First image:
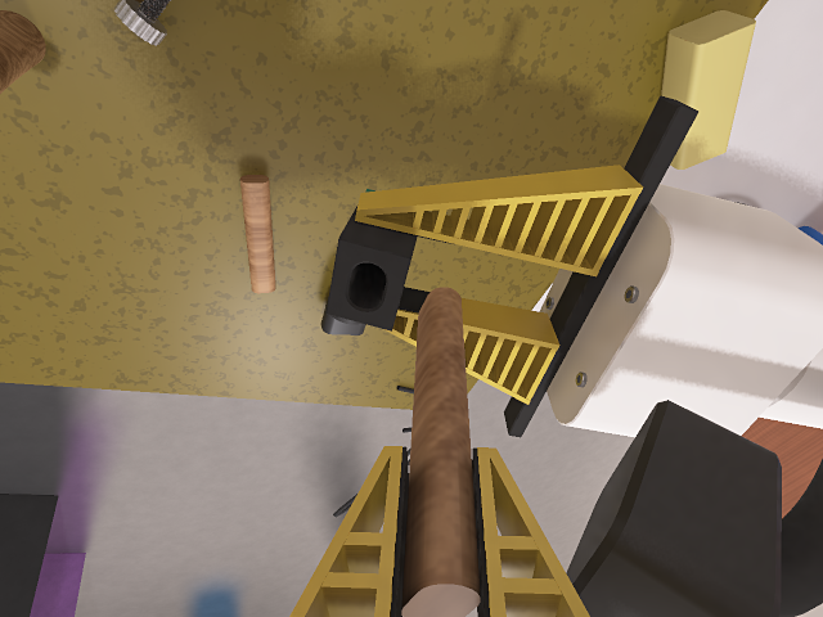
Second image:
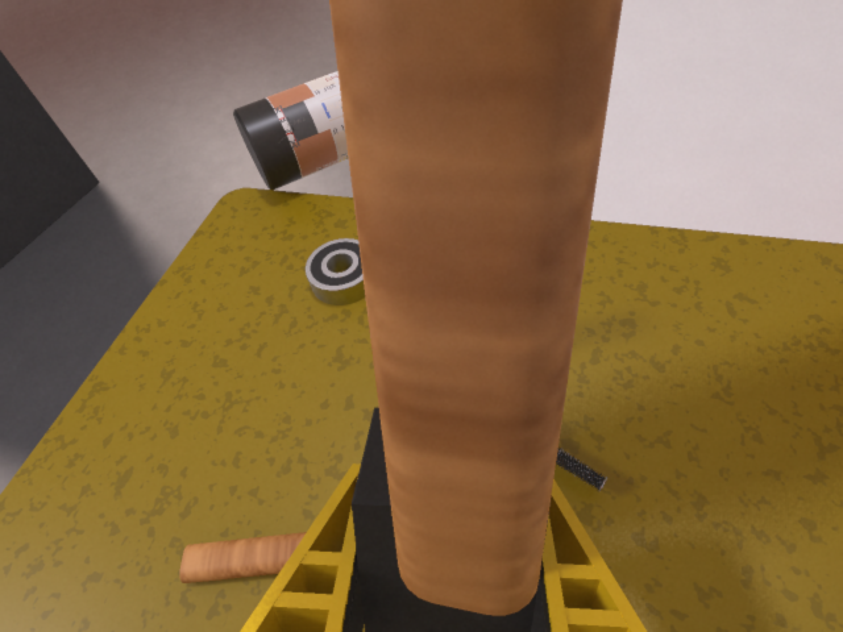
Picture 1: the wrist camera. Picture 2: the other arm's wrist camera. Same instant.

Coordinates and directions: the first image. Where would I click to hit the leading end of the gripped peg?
(439, 308)
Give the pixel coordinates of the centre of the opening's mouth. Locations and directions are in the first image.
(366, 287)
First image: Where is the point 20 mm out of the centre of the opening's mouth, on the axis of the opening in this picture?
(351, 327)
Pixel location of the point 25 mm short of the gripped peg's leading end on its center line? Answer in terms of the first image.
(439, 369)
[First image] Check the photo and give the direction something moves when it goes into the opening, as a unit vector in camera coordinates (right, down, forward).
[0.12, -0.54, 0.83]
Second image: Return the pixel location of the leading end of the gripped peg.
(467, 563)
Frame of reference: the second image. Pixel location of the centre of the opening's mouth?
(450, 451)
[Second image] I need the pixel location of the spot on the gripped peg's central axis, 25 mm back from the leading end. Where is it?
(468, 390)
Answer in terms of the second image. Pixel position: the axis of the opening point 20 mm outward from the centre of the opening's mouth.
(452, 338)
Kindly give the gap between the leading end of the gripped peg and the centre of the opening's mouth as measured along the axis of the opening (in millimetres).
4 mm
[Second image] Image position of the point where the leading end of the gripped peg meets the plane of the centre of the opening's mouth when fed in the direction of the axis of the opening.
(466, 587)
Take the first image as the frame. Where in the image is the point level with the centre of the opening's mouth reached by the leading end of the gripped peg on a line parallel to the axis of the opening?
(440, 301)
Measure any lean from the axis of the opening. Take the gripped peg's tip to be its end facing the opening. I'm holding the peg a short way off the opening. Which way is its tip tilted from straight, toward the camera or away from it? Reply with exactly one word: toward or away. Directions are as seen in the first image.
toward
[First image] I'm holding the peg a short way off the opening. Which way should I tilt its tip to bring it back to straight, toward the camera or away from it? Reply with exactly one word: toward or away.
away
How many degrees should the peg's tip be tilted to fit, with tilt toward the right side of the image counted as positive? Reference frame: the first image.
4.9°
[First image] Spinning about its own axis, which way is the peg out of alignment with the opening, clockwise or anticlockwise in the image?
It's out clockwise.
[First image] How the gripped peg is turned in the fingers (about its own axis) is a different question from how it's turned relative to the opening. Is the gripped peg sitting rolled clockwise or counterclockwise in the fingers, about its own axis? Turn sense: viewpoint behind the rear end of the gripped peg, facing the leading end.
clockwise
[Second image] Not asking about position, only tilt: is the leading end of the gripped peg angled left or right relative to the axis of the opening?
right
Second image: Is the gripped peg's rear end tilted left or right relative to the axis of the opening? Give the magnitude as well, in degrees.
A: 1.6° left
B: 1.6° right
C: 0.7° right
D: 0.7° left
A
